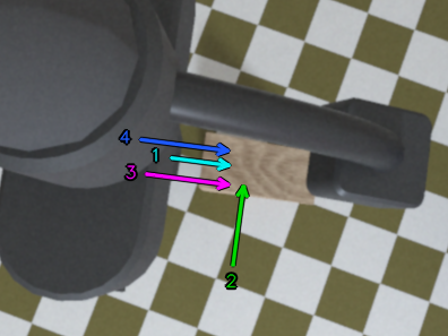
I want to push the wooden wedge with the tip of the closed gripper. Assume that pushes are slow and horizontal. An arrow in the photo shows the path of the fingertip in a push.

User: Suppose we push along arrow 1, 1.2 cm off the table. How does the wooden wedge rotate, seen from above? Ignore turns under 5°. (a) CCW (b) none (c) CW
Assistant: b
